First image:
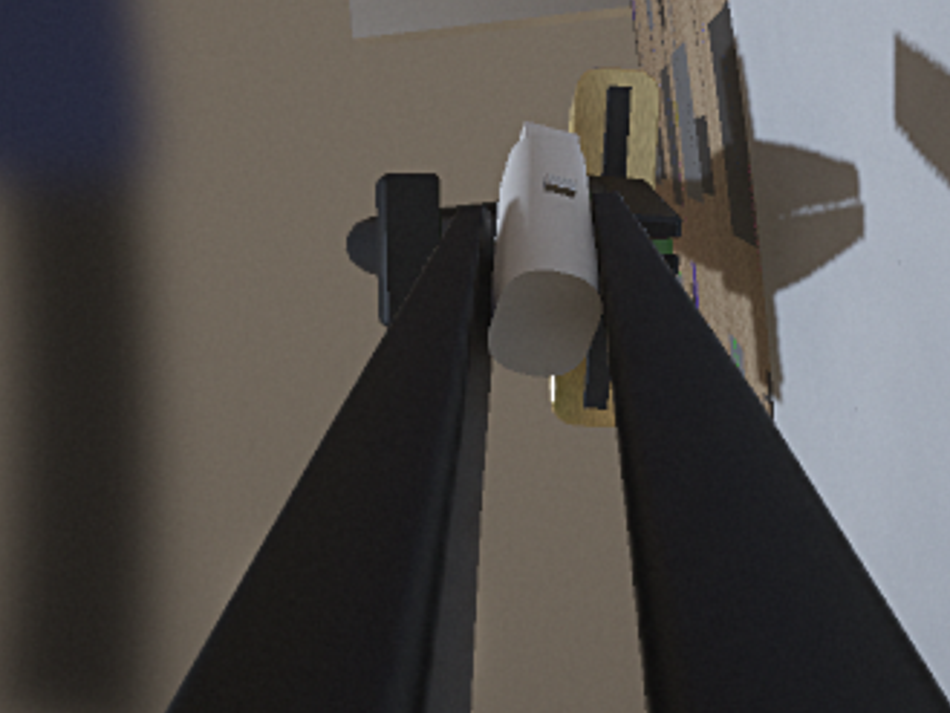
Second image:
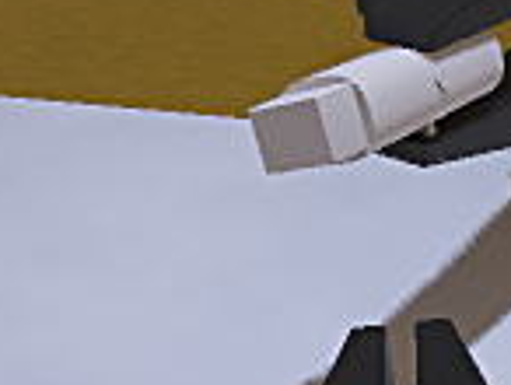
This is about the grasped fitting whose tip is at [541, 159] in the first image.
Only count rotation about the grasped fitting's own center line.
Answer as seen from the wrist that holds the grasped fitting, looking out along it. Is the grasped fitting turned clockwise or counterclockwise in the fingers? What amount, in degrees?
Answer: 22 deg clockwise
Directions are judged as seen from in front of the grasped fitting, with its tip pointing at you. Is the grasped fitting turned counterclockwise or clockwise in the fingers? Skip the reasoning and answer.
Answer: Counterclockwise
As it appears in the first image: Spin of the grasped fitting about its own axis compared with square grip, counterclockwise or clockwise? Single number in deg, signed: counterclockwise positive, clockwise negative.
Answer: -22
